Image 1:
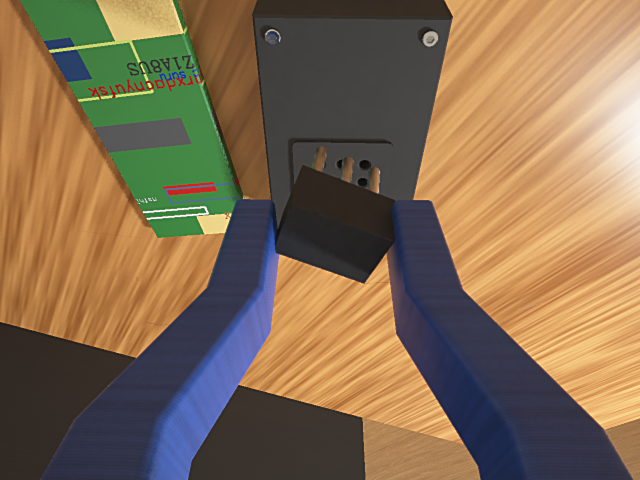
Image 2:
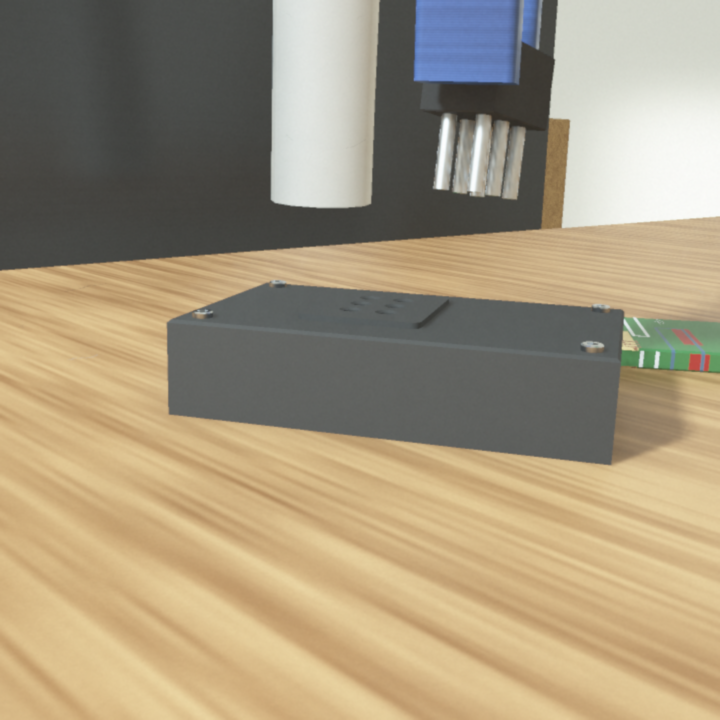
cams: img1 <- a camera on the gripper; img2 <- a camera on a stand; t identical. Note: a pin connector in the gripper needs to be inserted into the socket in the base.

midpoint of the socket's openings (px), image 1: (341, 173)
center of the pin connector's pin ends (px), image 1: (342, 172)
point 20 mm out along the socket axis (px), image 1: (342, 211)
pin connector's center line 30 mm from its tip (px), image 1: (330, 245)
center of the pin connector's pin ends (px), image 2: (476, 194)
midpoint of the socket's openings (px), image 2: (378, 304)
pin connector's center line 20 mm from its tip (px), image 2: (487, 98)
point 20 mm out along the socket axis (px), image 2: (381, 214)
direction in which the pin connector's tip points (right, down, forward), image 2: [-0.11, 0.98, 0.14]
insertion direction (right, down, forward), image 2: [-0.03, 0.97, 0.24]
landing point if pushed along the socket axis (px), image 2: (469, 311)
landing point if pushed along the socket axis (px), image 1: (341, 124)

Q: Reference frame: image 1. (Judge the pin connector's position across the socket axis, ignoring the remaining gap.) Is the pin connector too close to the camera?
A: Yes.

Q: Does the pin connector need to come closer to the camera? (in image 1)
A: No.

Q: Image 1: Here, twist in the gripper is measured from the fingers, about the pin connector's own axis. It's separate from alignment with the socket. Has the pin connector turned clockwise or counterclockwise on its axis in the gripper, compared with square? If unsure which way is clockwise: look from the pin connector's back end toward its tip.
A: clockwise

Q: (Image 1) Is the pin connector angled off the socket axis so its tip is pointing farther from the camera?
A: yes

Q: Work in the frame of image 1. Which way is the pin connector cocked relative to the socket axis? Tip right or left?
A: right

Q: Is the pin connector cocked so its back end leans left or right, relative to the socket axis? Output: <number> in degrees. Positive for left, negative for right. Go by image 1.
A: 6

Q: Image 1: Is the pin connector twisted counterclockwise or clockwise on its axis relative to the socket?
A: clockwise
